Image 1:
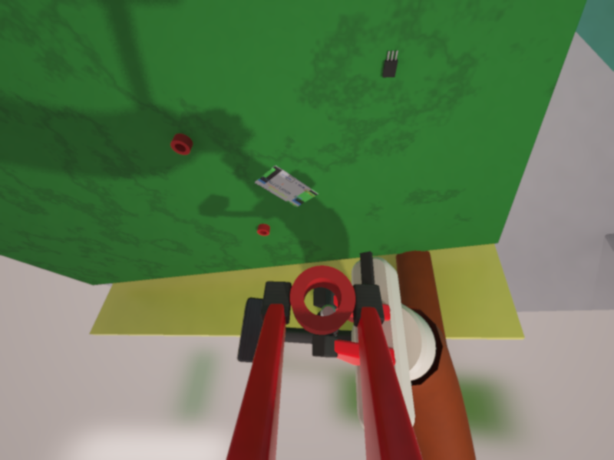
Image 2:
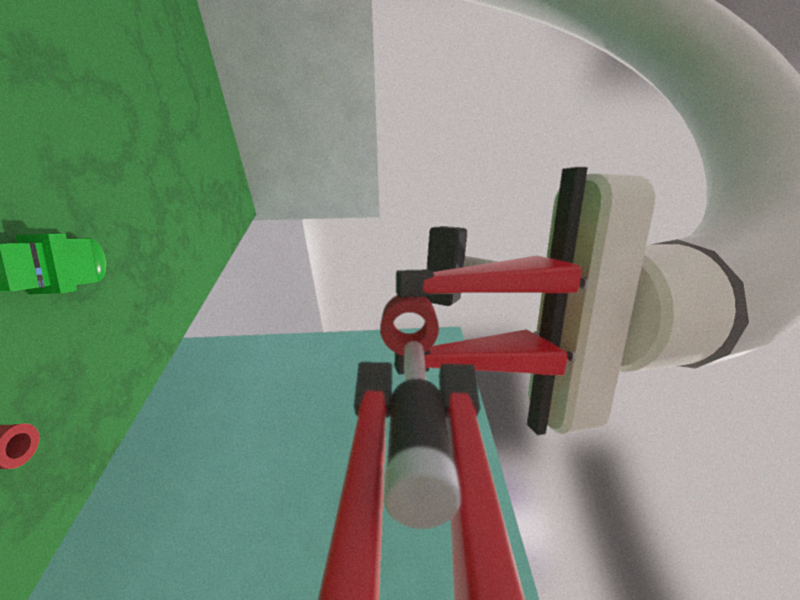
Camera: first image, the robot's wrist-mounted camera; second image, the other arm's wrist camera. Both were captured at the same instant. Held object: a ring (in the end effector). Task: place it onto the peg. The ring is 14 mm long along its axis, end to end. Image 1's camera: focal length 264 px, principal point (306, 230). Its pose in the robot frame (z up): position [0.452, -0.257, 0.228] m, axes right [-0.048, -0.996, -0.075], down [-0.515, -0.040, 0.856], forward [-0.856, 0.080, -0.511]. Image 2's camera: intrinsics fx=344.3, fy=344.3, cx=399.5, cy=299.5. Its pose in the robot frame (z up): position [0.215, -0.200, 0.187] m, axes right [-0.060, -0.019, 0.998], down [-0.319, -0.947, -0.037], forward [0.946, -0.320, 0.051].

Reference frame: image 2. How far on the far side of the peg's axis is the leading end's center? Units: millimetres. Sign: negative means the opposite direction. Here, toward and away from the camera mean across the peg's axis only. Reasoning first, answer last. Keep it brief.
Leading end at (409, 329), peg at (413, 348)
Gap along the axis ≈ 10.6 mm
Pushed straight on, it lands at (409, 340)
Its miss has a component of 8.1 px closer to the camera
Scale that way ≈ 2.42 px/mm
Offset = 8.1 / 2.42 = 3.3 mm
=> -3.3

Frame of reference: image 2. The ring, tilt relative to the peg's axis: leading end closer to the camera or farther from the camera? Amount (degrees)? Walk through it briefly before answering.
Leading end at (409, 329)
10 mm back along its center line: (409, 321)
If it were straight, that would be at (409, 320)
The difference has a component of 1.1 px farther from the camera
At about 2.16 px/mm, that's 1.1 / 2.16 = 0.5 mm
Its rear end leans asin(0.5 / 10) = 3° that way, so its leading end points closer to the camera
=> closer, 3°
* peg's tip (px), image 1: (328, 312)
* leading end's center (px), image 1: (320, 303)
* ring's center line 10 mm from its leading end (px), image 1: (322, 298)
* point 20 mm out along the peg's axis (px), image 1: (329, 303)
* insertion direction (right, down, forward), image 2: [-0.01, 0.32, -0.95]
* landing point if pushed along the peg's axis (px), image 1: (321, 308)

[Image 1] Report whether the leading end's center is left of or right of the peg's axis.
left
